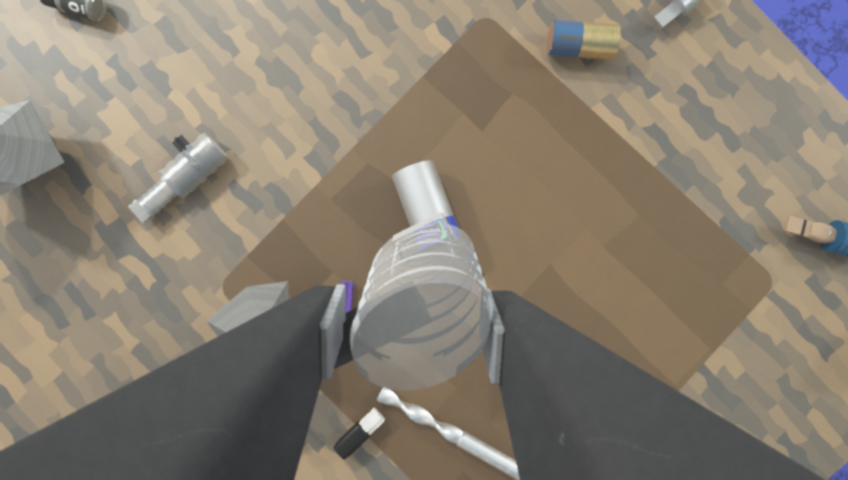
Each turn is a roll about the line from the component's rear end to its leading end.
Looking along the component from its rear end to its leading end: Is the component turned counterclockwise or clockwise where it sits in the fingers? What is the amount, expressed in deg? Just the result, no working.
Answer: Counterclockwise, 29.1 deg
